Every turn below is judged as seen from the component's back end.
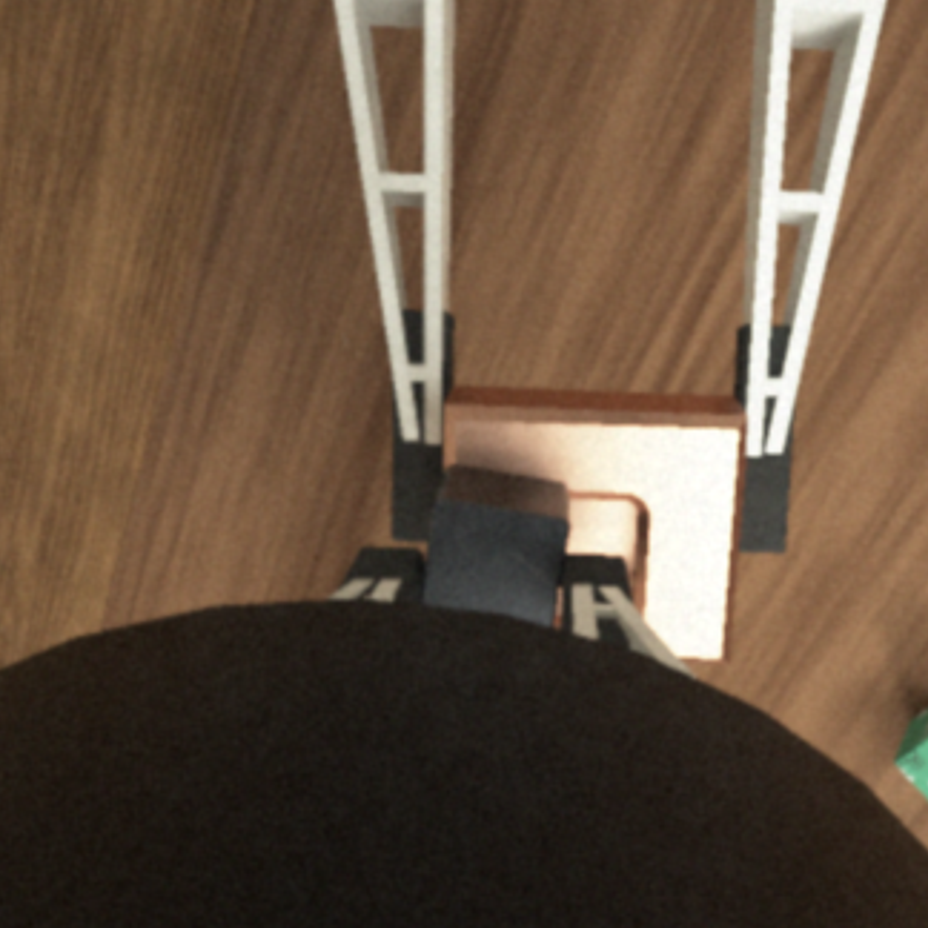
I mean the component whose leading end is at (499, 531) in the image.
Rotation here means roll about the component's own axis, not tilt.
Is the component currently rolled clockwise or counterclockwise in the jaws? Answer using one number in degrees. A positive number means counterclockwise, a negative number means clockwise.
-8
